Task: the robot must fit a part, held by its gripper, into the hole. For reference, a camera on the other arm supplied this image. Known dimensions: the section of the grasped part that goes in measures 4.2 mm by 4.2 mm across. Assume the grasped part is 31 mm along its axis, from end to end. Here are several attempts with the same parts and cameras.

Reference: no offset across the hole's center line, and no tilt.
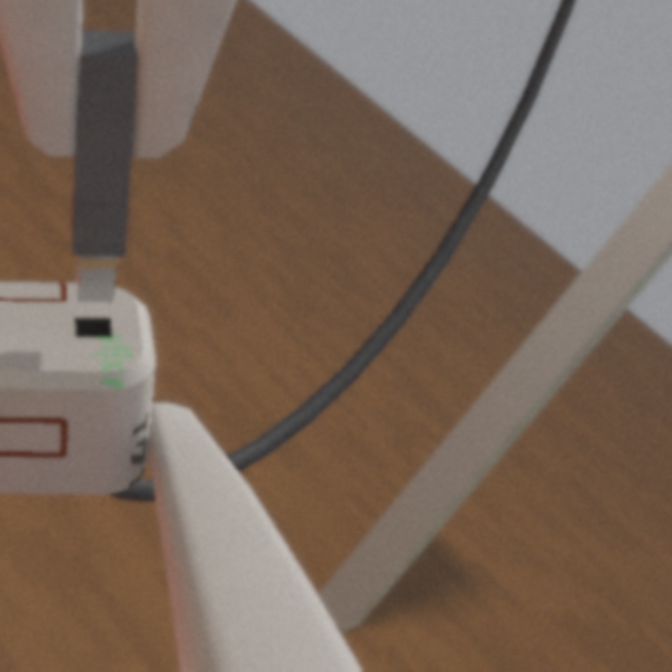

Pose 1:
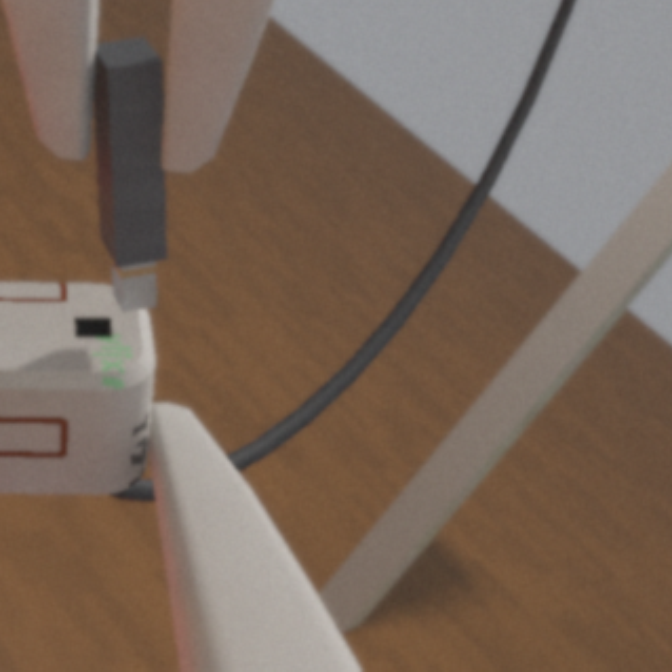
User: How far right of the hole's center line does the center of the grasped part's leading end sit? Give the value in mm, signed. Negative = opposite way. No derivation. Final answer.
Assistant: 4.6
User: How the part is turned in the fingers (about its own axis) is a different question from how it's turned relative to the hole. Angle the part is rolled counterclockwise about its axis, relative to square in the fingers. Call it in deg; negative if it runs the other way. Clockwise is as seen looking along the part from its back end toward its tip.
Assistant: 25
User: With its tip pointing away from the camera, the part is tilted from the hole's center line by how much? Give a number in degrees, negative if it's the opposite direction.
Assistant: 1
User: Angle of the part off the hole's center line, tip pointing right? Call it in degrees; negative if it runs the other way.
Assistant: 5

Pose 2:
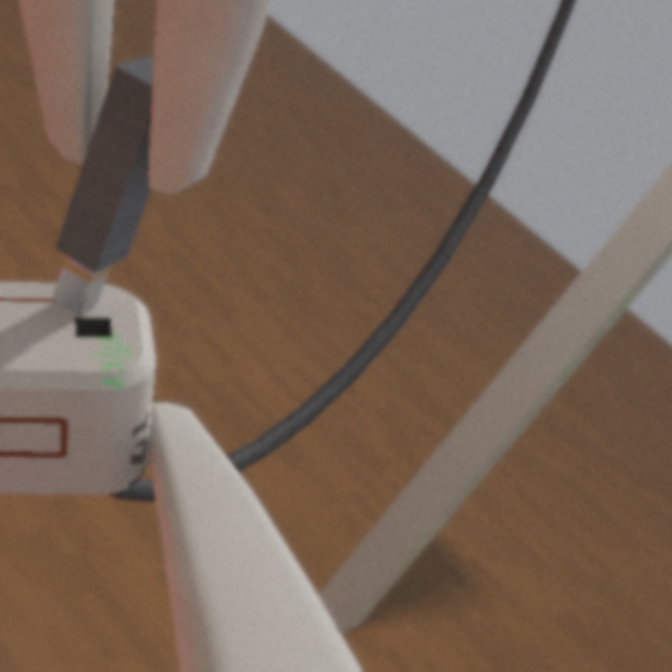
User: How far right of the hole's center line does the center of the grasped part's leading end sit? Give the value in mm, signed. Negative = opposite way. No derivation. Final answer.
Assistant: -2.3
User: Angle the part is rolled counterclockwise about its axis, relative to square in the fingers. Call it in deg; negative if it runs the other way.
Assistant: 1
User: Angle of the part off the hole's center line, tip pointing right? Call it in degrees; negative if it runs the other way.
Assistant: -14

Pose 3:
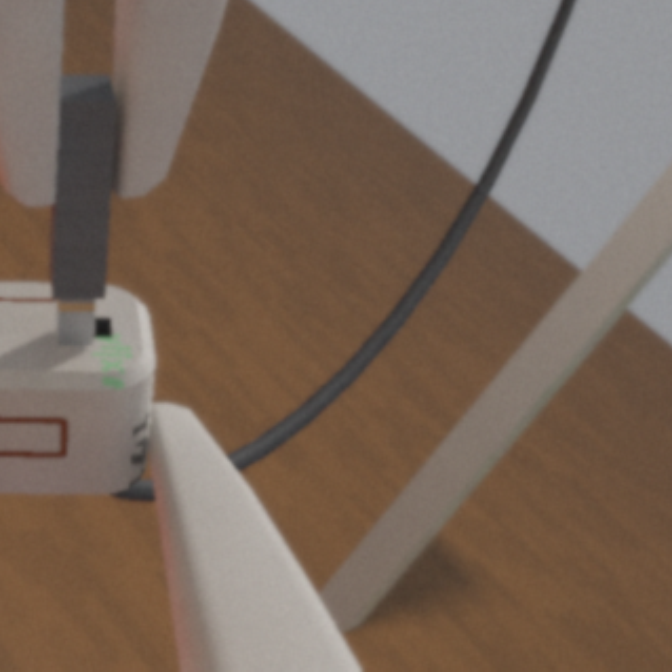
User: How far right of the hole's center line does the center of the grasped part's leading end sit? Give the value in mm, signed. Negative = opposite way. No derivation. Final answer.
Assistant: -2.1
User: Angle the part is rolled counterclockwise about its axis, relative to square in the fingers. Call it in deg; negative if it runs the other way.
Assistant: -12
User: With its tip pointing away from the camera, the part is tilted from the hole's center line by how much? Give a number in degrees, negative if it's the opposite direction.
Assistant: 0
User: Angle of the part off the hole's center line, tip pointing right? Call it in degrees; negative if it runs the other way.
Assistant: 0

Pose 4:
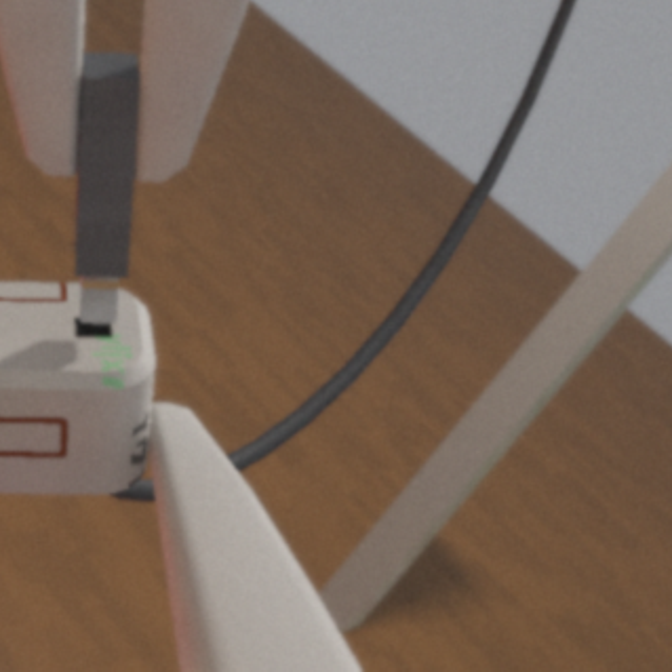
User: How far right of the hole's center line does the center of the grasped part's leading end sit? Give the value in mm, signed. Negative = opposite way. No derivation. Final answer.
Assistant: 0.4
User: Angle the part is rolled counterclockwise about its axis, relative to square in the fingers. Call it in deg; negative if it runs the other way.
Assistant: 4
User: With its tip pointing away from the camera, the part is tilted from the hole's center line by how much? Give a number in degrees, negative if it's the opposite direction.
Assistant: 0
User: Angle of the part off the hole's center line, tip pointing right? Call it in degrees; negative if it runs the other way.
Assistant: 0

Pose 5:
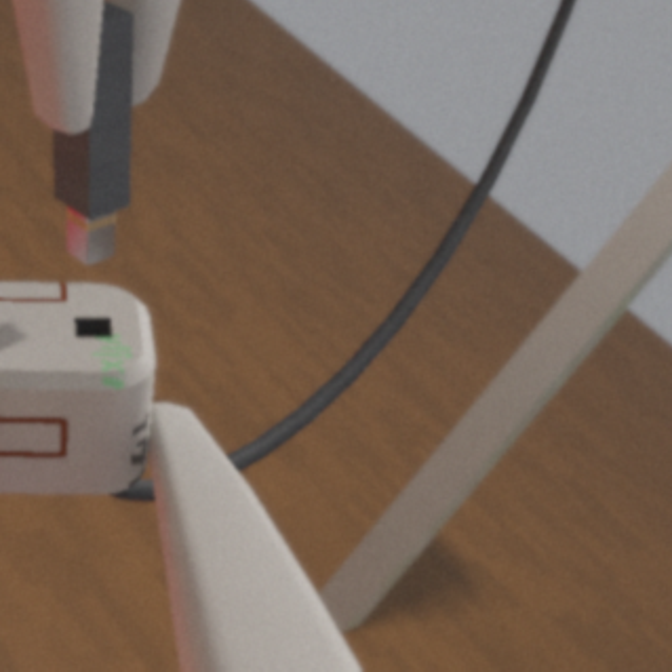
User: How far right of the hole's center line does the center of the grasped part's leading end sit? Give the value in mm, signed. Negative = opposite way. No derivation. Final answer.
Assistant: -0.7
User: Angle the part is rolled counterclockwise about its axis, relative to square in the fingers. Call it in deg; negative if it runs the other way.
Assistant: -16
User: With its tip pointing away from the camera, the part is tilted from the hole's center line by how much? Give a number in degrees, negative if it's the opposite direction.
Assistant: 0
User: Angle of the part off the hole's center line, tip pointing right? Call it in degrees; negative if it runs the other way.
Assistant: 2

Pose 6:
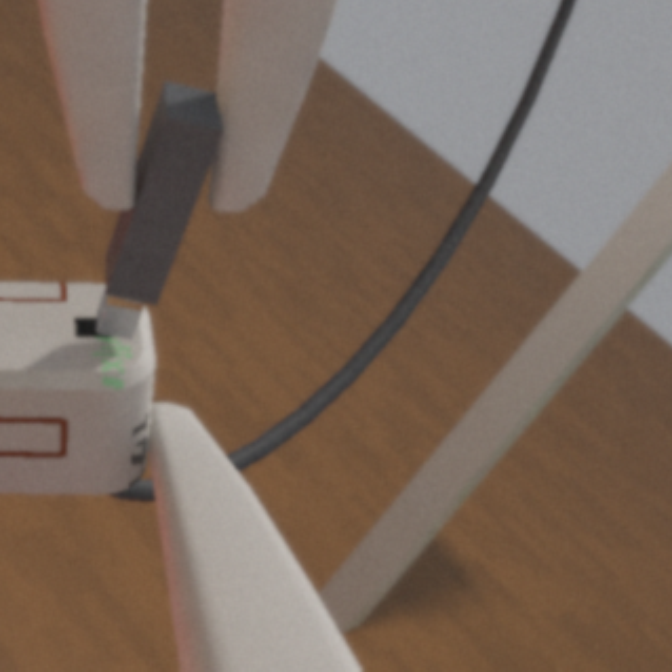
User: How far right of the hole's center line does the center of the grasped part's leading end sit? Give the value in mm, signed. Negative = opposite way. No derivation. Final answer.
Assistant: 2.4
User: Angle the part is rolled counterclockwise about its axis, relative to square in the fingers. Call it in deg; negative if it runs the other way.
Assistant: -3
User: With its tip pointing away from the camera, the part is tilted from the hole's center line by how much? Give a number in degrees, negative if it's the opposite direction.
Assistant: 8
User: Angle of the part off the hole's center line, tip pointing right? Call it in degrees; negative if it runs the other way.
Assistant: -13

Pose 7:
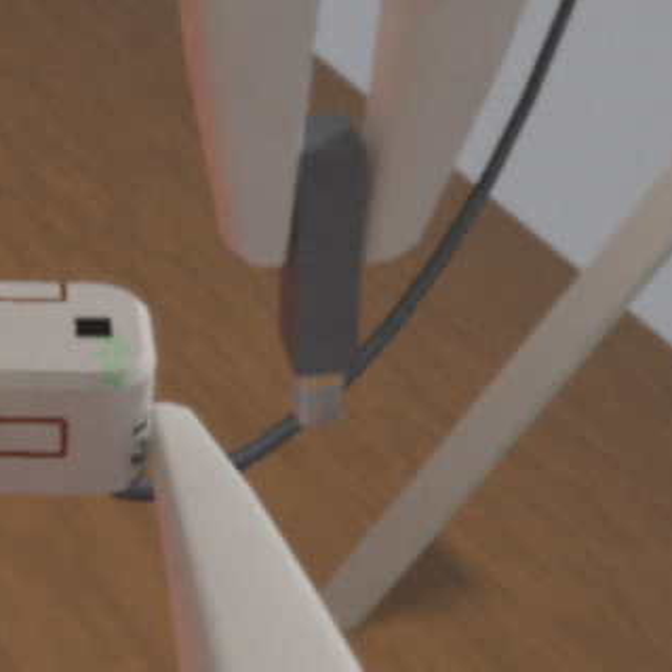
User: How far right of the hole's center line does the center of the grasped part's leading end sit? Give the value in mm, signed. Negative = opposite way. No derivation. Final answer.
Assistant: 24.4
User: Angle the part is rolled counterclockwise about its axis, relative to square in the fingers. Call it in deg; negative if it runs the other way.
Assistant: -4
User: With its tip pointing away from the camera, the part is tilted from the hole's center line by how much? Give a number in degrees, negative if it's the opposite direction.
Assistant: 1
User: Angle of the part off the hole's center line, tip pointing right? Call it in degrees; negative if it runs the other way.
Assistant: 6
